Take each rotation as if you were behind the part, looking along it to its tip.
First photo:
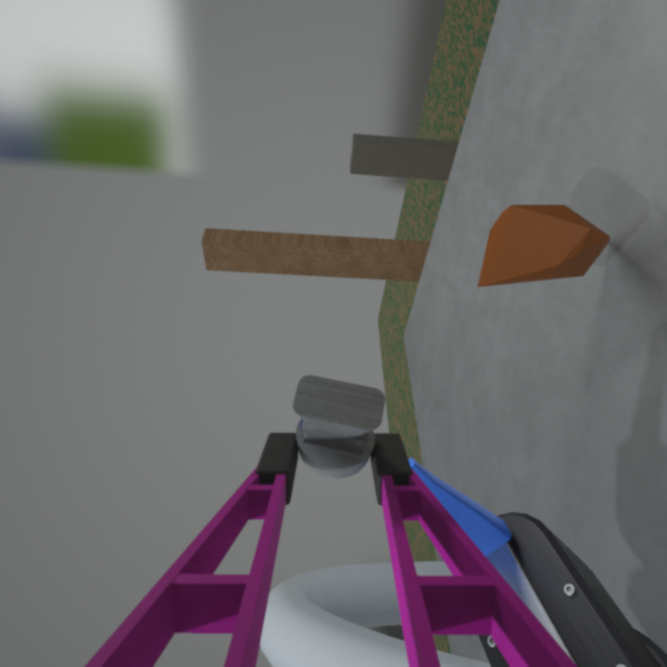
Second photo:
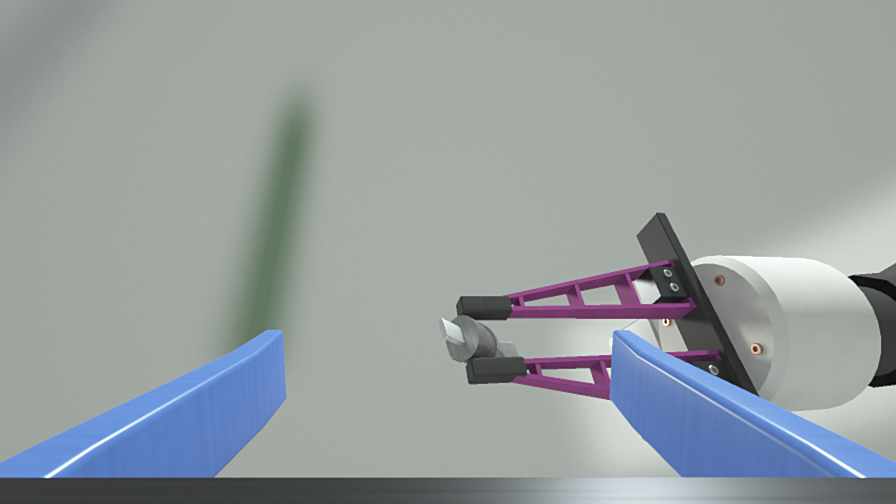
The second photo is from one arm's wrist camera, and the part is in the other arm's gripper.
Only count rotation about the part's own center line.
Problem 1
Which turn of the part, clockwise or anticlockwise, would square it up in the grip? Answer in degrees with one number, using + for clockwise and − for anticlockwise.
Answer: -11

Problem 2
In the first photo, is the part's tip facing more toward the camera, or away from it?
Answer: away

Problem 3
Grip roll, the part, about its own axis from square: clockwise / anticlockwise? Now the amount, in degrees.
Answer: clockwise, 11 deg
